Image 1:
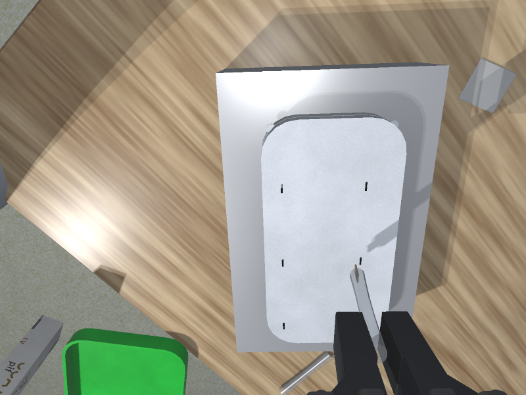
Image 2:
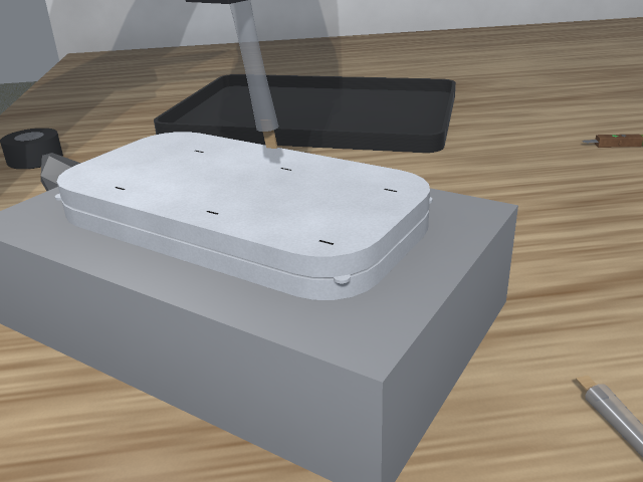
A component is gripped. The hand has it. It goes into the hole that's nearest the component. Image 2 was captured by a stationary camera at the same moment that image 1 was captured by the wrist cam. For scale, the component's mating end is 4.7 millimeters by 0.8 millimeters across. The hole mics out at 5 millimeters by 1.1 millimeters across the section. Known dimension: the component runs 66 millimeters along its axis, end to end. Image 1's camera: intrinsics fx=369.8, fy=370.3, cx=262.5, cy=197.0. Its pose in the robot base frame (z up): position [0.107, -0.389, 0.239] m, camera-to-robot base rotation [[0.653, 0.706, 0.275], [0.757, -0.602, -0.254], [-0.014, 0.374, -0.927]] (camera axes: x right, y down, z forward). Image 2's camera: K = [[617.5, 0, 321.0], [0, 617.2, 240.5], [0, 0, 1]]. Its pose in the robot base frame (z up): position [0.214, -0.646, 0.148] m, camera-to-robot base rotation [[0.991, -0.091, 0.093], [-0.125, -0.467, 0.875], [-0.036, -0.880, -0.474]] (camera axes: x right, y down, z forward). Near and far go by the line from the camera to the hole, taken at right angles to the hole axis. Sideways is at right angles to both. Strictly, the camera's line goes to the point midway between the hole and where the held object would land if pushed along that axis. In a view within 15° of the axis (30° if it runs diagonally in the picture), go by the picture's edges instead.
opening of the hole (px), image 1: (360, 261)
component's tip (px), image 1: (355, 268)
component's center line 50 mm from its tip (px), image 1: (369, 326)
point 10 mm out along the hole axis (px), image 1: (364, 271)
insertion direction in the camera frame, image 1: [0.01, -0.37, 0.93]
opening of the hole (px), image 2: (286, 169)
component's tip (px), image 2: (272, 147)
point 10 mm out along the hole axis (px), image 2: (284, 144)
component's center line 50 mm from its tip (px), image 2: (241, 9)
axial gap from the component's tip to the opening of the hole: 10 mm
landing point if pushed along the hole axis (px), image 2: (274, 172)
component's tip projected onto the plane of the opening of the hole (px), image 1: (351, 258)
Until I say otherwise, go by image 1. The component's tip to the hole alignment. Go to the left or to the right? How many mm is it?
right, 4 mm
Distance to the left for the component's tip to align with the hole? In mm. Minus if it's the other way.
-4
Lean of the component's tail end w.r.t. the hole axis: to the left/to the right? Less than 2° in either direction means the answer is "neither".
left
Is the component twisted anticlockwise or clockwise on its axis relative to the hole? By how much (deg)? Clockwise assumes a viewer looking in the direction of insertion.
Hard to tell from this view: somewhere between 6° clockwise and 22° anticlockwise. A closer look or another angle would help.
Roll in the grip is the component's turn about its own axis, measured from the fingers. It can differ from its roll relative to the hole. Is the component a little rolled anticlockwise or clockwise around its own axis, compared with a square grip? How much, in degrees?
Hard to tell from this view: somewhere between 13° clockwise and 15° anticlockwise. I'd look again from closer, or from another side.
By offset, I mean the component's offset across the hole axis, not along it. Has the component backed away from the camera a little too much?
No
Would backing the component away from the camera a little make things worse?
No
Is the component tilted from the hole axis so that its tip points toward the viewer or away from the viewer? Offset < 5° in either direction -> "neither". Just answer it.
away
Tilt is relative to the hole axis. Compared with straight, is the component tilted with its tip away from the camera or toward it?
It's tilted with its tip away from the camera.
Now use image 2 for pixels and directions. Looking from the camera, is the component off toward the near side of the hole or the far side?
Near side
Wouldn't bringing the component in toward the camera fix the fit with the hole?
No
